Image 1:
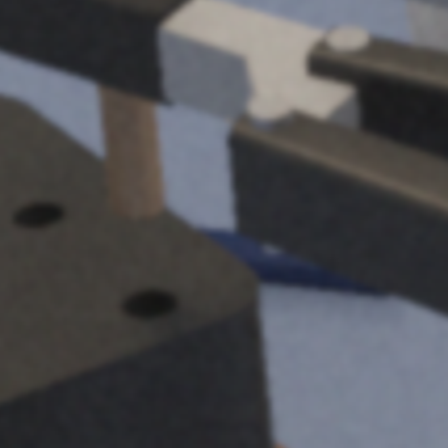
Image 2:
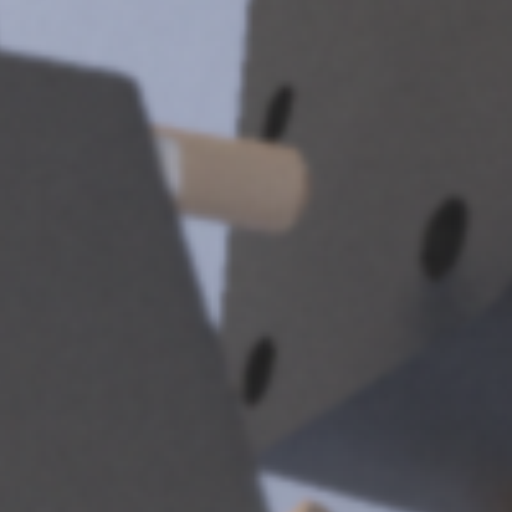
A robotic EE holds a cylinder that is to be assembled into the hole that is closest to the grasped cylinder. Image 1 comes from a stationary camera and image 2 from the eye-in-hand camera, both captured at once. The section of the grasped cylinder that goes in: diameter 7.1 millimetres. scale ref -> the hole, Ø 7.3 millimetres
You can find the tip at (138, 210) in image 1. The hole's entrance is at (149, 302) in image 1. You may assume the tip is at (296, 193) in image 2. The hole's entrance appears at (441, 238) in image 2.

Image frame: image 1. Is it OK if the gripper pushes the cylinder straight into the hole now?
Not yet. Tilt the cylinder's tail end 6.7° away from the camera, pivoting on its tip. Then guide it straight in.
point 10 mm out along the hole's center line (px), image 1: (141, 232)
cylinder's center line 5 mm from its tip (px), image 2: (239, 183)
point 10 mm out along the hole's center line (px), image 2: (332, 204)
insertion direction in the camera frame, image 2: [0.95, 0.29, 0.14]
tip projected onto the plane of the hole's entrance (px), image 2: (441, 239)
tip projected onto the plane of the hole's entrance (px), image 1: (150, 303)
